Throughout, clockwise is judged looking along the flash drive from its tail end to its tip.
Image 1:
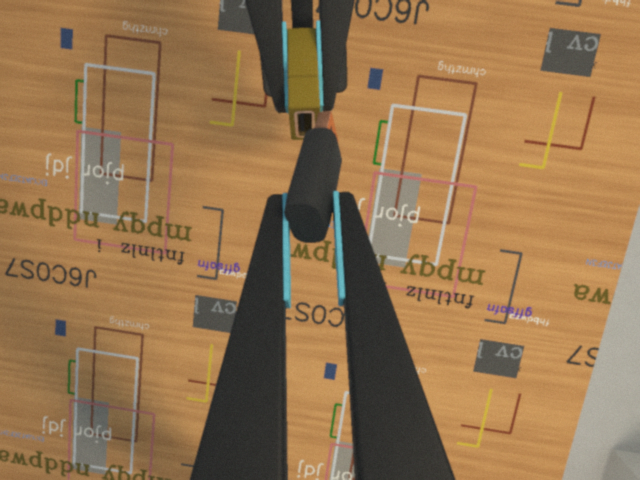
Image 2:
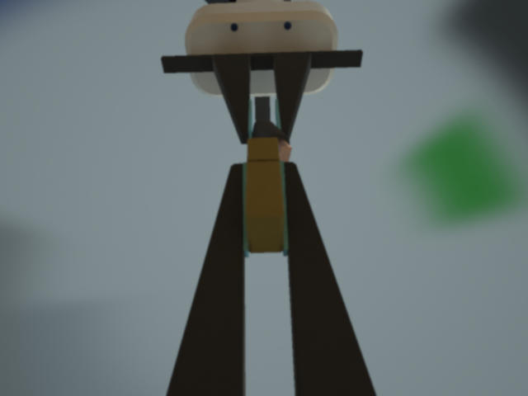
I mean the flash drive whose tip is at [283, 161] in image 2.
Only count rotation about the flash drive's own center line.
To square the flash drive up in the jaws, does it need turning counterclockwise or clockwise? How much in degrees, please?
clockwise, 12.9°
